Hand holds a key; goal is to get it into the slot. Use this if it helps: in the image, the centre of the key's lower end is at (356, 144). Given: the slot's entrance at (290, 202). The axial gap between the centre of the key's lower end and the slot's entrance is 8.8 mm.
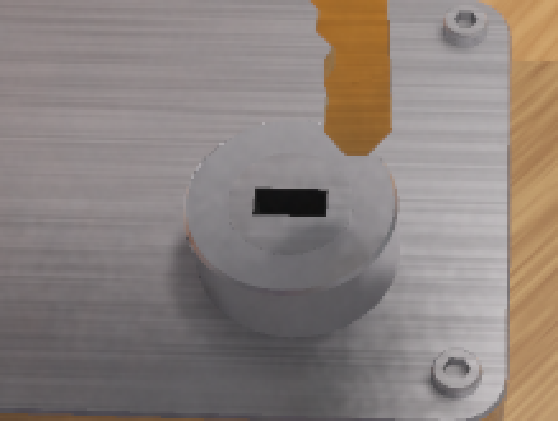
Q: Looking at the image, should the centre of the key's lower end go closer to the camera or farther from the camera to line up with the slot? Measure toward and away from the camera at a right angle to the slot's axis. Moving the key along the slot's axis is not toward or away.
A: Farther
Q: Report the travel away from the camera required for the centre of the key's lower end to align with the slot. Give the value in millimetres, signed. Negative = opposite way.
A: +2
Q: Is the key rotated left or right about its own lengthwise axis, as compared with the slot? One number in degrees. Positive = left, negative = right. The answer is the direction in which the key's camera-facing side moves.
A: -1.9
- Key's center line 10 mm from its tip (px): (349, 55)
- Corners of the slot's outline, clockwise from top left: (255, 188), (328, 190), (326, 217), (252, 215)
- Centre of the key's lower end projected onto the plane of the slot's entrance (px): (361, 209)
